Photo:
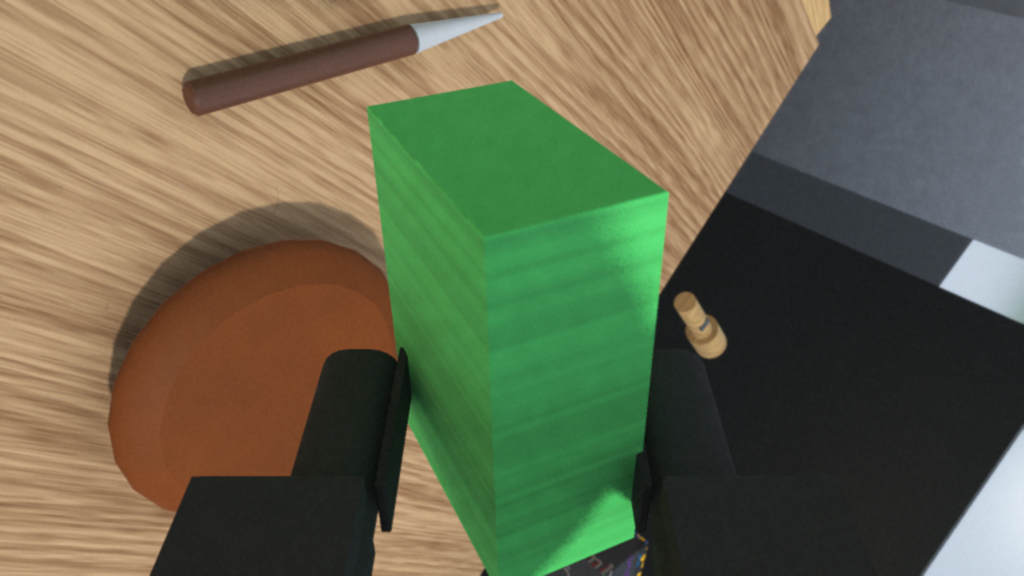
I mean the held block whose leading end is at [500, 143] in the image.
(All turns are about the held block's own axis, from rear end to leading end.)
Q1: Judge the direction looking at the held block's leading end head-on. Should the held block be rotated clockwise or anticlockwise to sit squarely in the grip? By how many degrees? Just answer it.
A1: Clockwise, 25°

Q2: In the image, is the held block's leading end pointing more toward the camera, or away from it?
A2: Toward

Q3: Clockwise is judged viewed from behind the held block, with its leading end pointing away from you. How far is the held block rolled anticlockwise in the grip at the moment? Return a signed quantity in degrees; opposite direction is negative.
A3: -25

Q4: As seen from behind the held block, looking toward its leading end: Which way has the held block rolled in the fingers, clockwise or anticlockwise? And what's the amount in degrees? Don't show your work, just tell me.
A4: Clockwise, 25°

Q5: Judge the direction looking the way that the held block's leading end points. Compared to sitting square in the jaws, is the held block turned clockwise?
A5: Yes
